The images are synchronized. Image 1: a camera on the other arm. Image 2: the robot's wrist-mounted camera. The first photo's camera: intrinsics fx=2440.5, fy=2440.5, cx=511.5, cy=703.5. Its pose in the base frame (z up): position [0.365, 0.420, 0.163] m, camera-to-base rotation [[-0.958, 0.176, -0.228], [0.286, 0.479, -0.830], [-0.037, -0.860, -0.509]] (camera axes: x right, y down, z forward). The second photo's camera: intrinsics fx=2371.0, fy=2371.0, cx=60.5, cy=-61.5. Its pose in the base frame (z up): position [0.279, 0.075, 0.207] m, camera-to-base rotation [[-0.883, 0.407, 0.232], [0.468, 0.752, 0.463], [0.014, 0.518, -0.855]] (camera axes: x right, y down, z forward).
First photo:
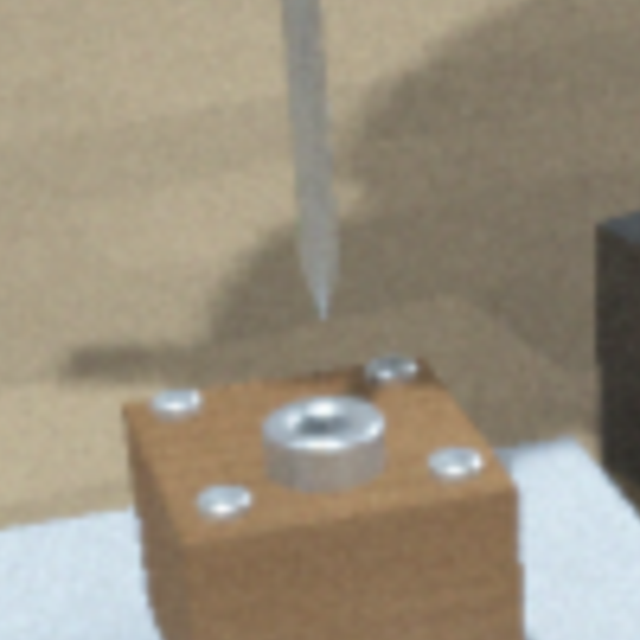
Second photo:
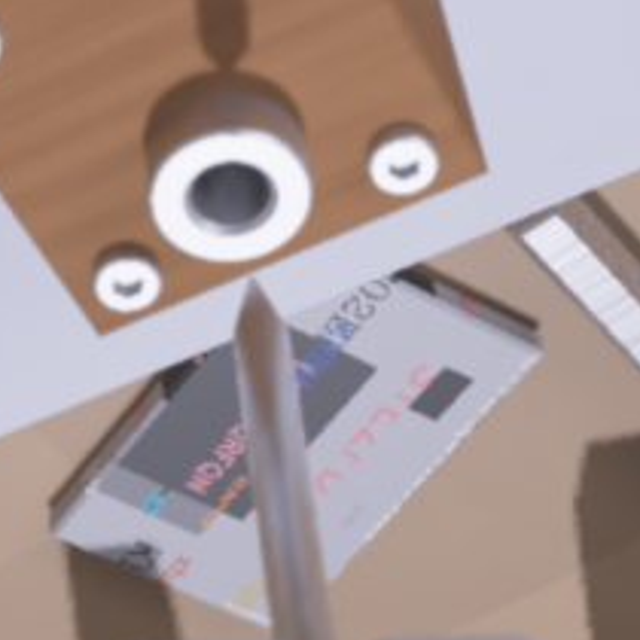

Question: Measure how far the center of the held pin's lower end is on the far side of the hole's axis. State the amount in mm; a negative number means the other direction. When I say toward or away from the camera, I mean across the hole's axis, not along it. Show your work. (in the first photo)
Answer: The first photo: tip at [323, 319], hole at [322, 420]
The second photo: tip at [252, 280], hole at [231, 198]
Let g be the gap along the axis, d the offset away from the first photo's camera, and s the offset to the right in the first photo
s ≈ 1.0 mm
In the first photo it looks 10.4 mm out along the axis: 0.92 g + 0.4 d = 10.4
In the second photo it looks 6.2 mm out along the axis: 0.61 g - 0.78 d - 0.13 s = 6.2
Solving: g = 11.1 mm, d = 0.5 mm
Answer: +0.5

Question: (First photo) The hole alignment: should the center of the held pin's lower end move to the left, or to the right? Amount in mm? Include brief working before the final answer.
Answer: Tip at [323, 319], hole at [322, 420]
Gap along the axis ≈ 11.1 mm
Pushed straight in, it lands at [331, 417]
Its miss has a component of 9.1 px to the right
Scale that way ≈ 9.4 px/mm
Offset = 9.1 / 9.4 = 1.0 mm
Answer: 1.0 mm left

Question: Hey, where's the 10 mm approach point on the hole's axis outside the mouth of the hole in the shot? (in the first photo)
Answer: [315, 332]

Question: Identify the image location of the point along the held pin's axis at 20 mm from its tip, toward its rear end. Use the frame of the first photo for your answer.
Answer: [310, 132]

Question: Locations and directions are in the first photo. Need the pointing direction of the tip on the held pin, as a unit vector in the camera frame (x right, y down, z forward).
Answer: [0.03, 0.86, 0.51]

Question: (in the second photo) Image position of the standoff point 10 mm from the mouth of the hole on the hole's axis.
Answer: [240, 279]

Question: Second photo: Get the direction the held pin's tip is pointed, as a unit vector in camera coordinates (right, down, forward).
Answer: [-0.02, -0.52, 0.85]

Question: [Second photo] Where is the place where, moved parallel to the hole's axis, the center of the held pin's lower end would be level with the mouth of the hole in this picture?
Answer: [240, 189]

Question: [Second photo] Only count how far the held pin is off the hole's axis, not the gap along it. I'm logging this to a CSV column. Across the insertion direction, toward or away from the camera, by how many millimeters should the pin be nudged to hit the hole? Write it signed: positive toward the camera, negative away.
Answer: -0.8

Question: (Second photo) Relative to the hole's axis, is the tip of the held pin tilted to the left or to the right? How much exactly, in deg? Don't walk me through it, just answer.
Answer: 1° left
